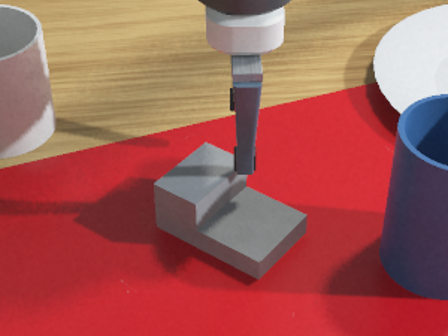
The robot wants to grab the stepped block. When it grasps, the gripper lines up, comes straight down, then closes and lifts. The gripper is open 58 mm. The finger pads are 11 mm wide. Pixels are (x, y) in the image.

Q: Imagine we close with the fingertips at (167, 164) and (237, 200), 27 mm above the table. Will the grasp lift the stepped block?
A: Yes
